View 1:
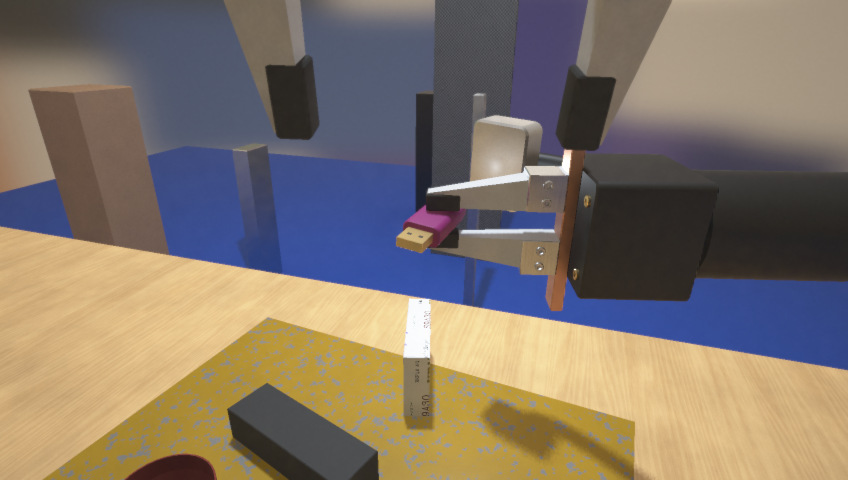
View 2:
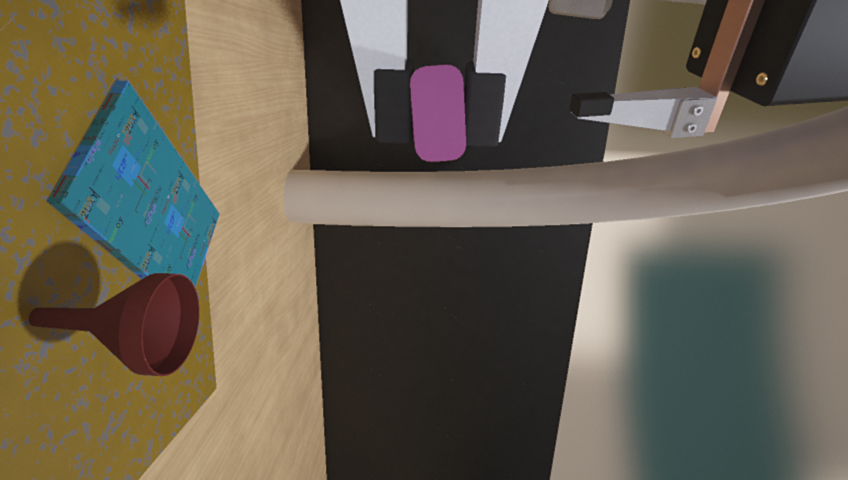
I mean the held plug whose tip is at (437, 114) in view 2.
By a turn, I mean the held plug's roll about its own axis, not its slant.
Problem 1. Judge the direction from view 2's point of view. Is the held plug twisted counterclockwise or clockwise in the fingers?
Counterclockwise
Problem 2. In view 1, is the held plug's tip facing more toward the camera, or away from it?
Toward
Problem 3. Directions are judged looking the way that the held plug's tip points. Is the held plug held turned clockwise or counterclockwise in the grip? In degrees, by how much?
6° counterclockwise
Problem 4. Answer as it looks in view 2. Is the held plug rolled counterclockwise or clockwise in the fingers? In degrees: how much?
6° counterclockwise
